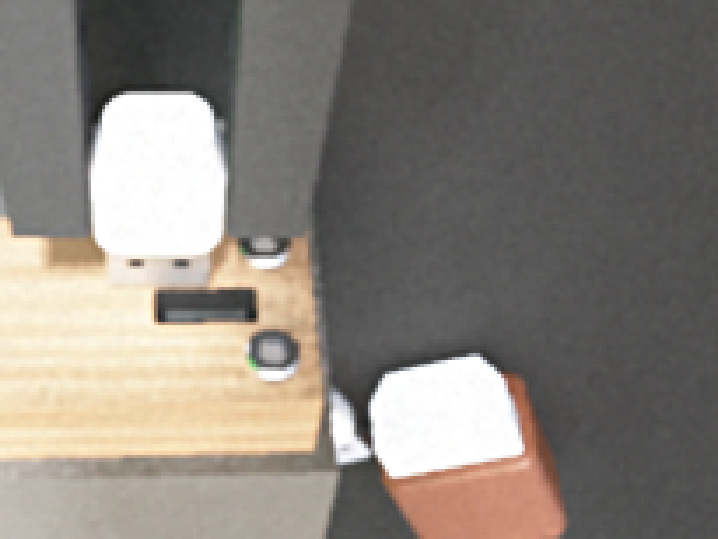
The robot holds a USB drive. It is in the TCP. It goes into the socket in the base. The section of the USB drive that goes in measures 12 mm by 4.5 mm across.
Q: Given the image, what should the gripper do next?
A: Swing the USB drive's back end 4° away from the viewer, pivoting on its leading end. Shift the USB drive 6 mm to the right and 4 mm toward the viewer. Then guide it straight in.
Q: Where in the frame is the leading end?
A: (158, 270)
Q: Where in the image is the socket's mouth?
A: (205, 306)
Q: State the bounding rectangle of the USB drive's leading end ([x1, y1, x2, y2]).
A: [108, 253, 208, 286]
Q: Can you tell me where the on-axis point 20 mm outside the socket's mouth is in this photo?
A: (210, 209)
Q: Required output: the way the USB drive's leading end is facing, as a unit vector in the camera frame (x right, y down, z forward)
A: [-0.01, 0.52, 0.85]
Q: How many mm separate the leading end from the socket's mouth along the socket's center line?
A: 2 mm
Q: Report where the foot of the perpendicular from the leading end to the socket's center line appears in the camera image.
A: (205, 297)
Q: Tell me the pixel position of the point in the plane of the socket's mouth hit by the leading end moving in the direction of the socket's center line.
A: (158, 278)
